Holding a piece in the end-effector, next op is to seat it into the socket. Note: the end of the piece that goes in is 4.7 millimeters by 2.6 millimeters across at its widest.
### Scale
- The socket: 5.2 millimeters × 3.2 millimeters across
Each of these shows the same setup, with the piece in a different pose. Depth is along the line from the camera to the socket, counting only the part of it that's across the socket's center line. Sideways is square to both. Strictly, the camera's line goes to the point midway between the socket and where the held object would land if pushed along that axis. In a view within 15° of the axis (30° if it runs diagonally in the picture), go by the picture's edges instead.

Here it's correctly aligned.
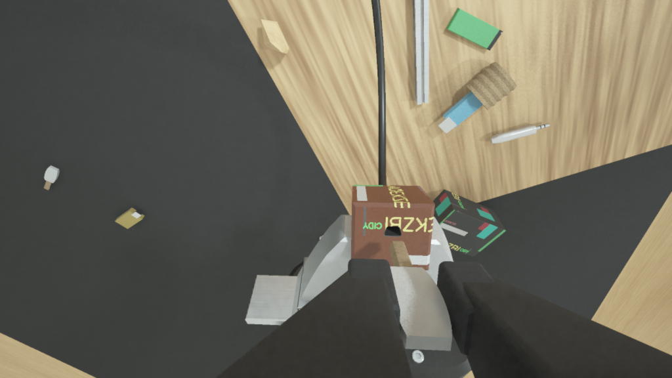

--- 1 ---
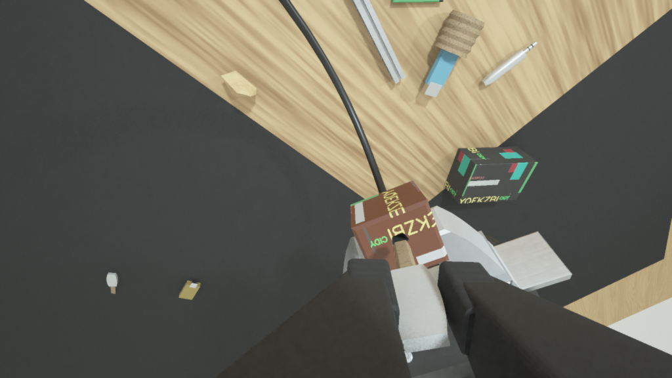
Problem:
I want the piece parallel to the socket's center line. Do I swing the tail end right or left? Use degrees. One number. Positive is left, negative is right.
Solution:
-2
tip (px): (400, 245)
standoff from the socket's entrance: 10.6 mm

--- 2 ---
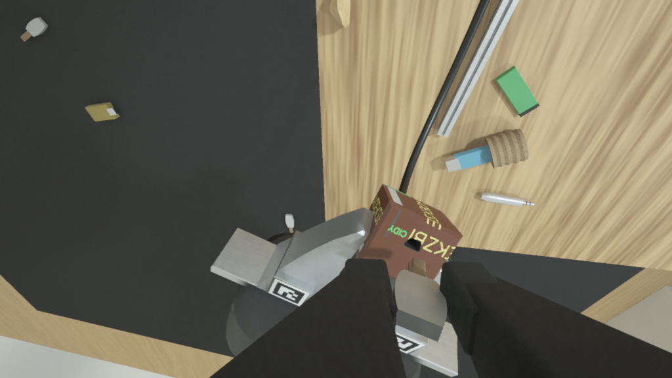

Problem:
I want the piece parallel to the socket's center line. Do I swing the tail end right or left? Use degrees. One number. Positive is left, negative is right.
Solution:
-6
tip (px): (417, 263)
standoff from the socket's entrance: 9.5 mm

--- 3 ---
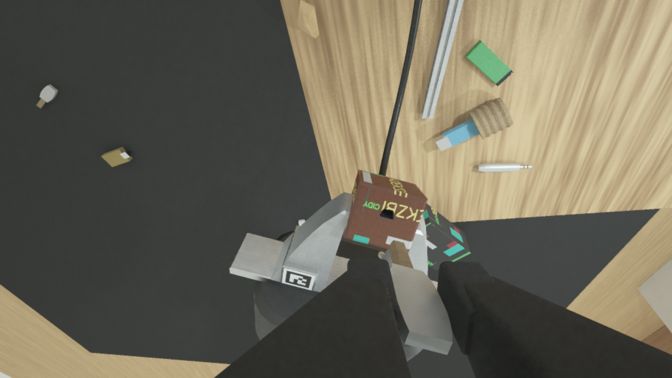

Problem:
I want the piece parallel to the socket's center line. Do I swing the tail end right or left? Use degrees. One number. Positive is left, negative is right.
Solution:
0
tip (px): (397, 245)
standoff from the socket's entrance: 25.3 mm

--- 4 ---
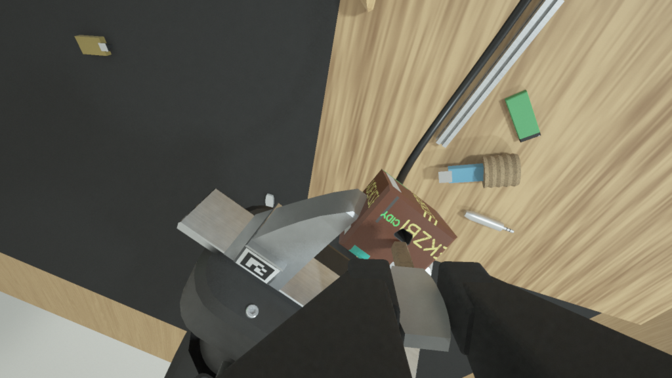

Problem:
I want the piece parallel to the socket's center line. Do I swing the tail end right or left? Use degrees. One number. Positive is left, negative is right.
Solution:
-1
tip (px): (399, 245)
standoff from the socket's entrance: 1.8 mm
